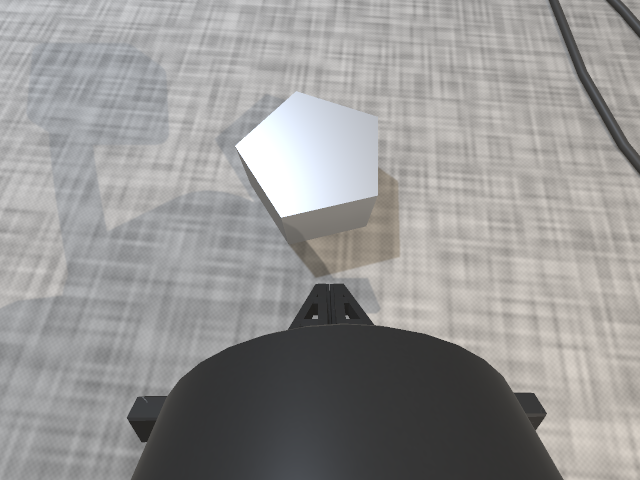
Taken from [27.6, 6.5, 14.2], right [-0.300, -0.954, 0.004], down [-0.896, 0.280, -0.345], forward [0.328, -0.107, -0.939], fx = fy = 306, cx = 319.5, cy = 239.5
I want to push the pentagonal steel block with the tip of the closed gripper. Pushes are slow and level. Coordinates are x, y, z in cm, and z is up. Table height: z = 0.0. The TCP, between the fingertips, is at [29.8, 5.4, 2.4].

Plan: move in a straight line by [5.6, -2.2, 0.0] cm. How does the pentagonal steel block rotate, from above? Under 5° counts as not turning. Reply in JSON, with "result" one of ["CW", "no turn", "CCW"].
{"result": "CCW"}

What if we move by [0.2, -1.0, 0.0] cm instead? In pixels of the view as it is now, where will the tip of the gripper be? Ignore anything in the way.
[353, 275]

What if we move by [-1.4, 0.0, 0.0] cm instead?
[341, 324]

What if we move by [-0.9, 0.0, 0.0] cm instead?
[336, 309]

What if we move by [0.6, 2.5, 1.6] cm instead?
[255, 283]

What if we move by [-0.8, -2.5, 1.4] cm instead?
[407, 279]

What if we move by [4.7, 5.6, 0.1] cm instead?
[167, 221]
